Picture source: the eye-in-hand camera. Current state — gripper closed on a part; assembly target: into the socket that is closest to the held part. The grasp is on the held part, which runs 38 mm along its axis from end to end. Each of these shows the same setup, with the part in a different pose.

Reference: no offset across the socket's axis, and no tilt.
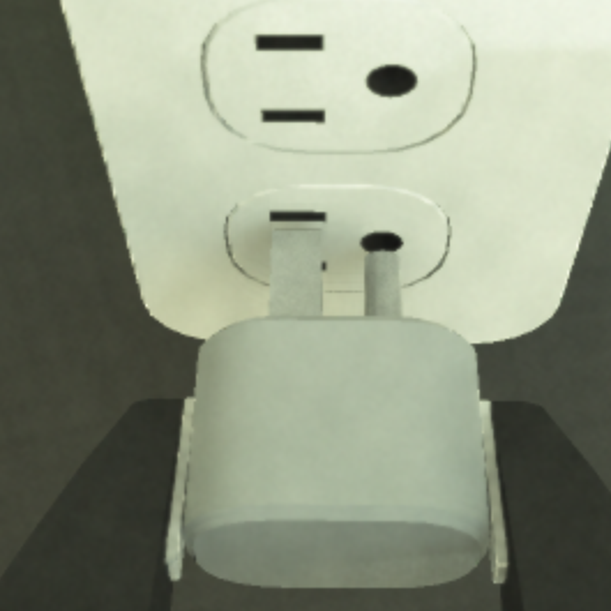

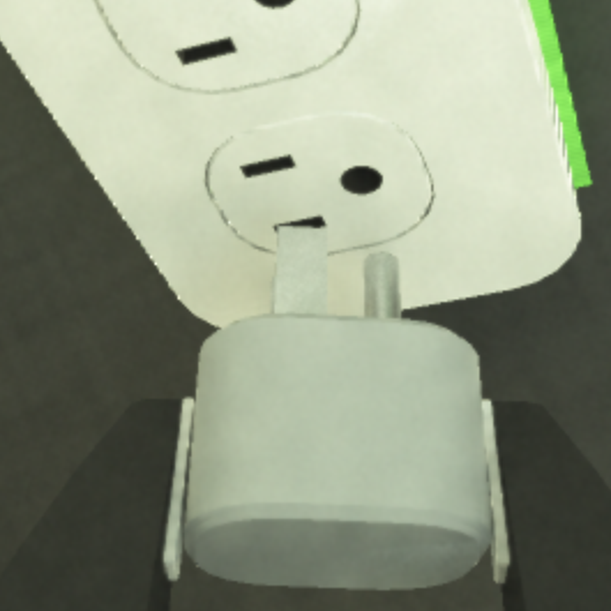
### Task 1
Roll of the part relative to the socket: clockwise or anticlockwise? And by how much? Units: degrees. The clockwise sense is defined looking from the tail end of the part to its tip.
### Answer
24° clockwise
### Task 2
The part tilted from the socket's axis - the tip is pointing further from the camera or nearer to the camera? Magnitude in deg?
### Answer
8° nearer
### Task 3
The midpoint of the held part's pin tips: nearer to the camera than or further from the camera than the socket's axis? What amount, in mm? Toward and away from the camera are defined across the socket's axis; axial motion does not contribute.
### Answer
3.8 mm further
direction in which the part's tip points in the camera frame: [0.01, -0.78, 0.62]

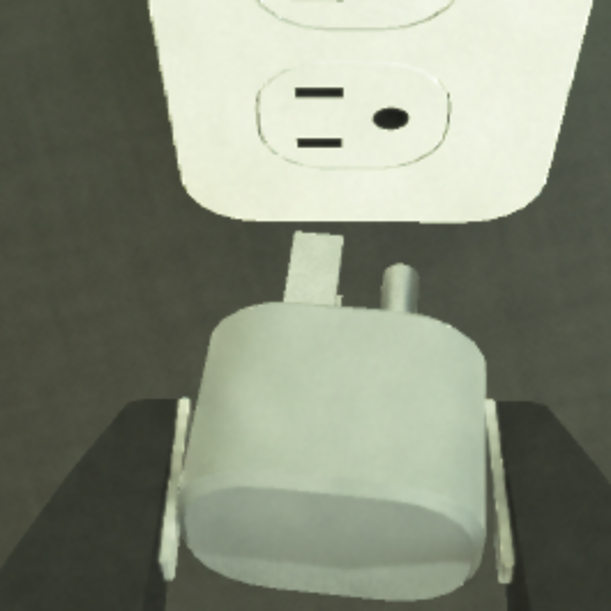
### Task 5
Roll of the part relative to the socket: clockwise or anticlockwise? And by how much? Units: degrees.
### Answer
0°
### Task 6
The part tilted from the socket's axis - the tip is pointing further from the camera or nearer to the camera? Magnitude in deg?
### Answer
8° further
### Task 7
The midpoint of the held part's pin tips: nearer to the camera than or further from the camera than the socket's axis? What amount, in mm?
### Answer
5.6 mm nearer
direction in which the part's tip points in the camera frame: [0.11, -0.69, 0.72]

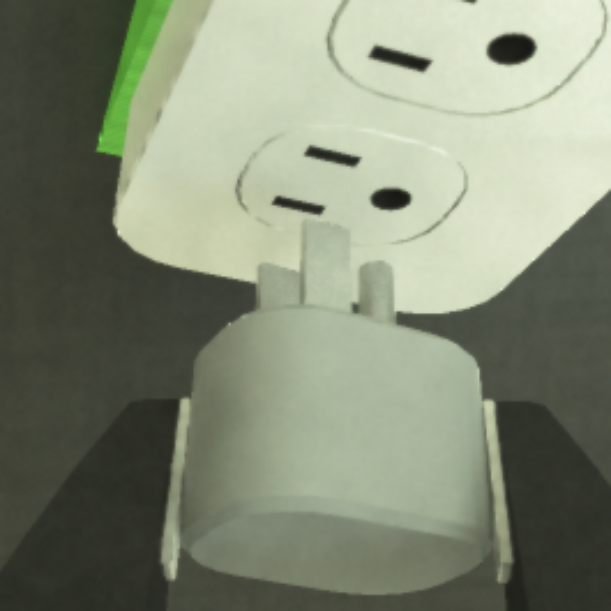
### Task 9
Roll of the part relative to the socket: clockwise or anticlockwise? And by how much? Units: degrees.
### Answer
7° clockwise
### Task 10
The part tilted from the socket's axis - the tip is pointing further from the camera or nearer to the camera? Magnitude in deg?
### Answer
1° further
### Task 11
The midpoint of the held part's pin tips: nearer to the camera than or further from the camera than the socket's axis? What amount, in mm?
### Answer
3.1 mm further
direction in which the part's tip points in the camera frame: [0.01, -0.78, 0.62]

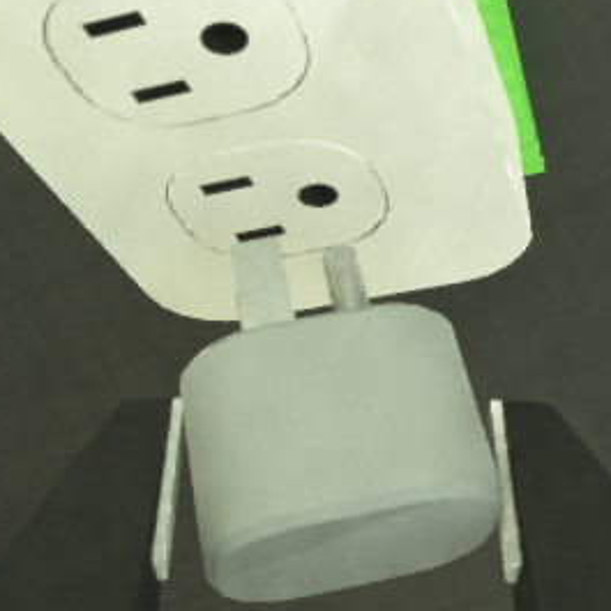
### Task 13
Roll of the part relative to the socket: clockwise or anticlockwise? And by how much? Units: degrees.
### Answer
18° clockwise
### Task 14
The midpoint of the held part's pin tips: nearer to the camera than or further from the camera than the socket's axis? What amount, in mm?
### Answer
2.3 mm nearer
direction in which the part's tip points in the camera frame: [-0.20, -0.76, 0.62]

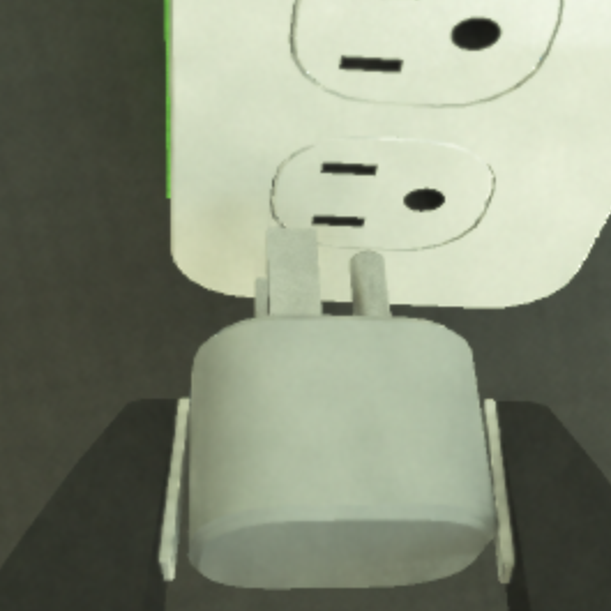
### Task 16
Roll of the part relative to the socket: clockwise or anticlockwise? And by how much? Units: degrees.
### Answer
3° clockwise
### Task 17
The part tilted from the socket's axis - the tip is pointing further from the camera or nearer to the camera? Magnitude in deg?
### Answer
0°
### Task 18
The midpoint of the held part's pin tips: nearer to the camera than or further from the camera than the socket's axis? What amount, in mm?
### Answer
1.5 mm further
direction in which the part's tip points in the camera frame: [-0.06, -0.78, 0.62]

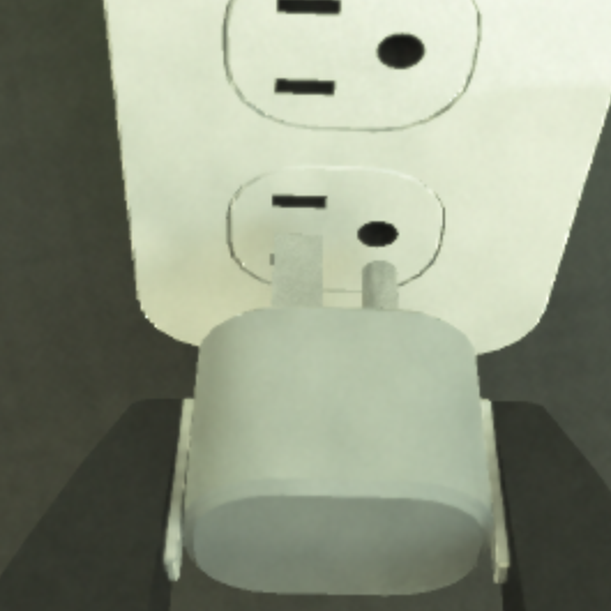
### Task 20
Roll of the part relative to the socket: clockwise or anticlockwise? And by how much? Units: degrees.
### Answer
0°
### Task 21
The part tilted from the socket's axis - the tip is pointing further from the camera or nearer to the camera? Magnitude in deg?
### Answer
0°
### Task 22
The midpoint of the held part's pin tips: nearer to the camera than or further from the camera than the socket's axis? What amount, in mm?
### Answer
0.2 mm nearer
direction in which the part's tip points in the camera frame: [0.00, -0.70, 0.72]

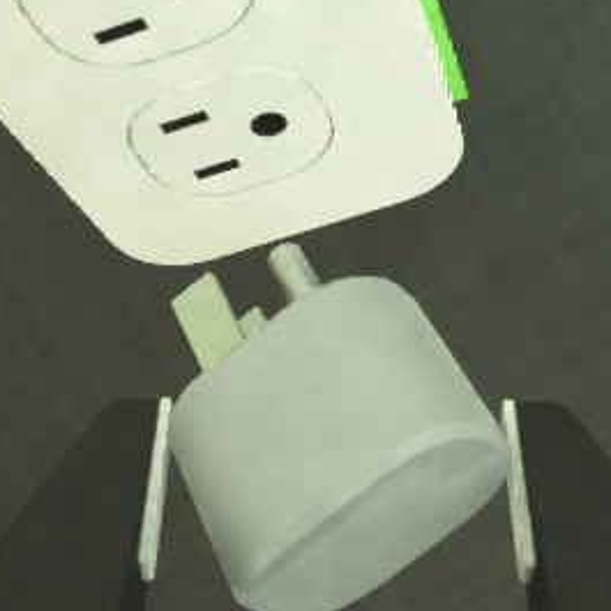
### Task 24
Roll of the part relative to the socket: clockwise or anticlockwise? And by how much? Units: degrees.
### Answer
10° anticlockwise
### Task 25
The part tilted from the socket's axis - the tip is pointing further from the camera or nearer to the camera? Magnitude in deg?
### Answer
5° further
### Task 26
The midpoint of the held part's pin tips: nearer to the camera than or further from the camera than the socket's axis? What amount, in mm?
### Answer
3.7 mm nearer
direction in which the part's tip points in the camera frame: [-0.44, -0.62, 0.65]
